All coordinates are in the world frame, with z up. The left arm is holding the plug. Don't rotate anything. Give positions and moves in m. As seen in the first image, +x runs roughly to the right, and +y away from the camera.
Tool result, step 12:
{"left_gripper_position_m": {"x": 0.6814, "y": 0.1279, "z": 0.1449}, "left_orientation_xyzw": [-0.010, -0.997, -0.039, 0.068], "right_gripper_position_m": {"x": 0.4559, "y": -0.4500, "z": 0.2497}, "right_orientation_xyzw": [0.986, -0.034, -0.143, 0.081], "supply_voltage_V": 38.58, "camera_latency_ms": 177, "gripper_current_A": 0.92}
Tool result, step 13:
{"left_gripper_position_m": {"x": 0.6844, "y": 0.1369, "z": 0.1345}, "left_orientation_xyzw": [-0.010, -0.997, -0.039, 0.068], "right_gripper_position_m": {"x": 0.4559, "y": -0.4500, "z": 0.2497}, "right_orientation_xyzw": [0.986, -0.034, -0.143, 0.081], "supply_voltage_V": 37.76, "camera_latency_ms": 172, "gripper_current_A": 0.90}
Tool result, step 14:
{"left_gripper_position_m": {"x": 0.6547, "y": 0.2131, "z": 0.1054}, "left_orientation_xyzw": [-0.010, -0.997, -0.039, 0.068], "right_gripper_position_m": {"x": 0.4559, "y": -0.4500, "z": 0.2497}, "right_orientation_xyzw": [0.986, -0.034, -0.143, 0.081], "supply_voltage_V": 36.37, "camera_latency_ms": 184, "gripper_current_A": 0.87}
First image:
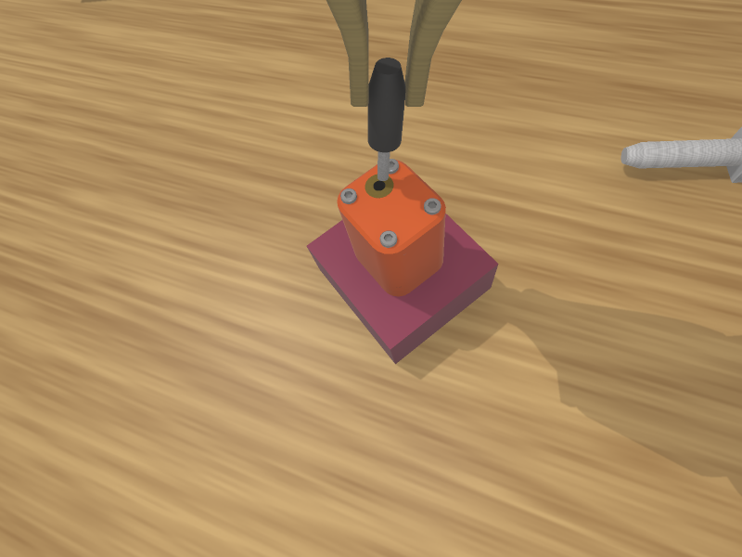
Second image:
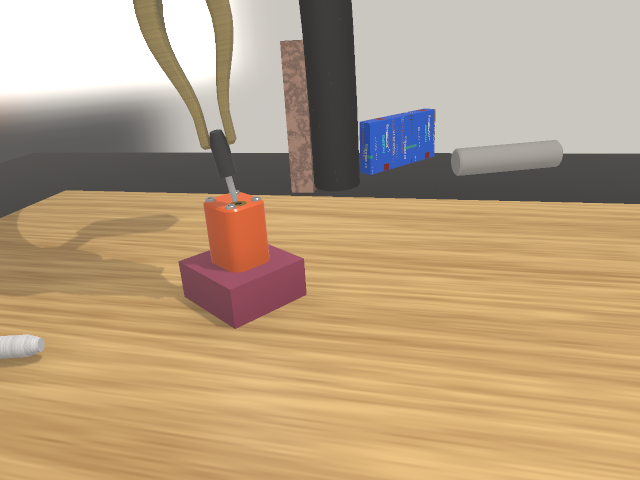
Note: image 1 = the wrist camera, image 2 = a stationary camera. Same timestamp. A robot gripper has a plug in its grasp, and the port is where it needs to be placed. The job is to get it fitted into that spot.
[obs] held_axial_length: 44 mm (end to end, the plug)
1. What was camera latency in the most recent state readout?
184 ms
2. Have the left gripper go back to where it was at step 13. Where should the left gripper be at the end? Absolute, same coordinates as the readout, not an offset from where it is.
{"x": 0.6844, "y": 0.1369, "z": 0.1345}
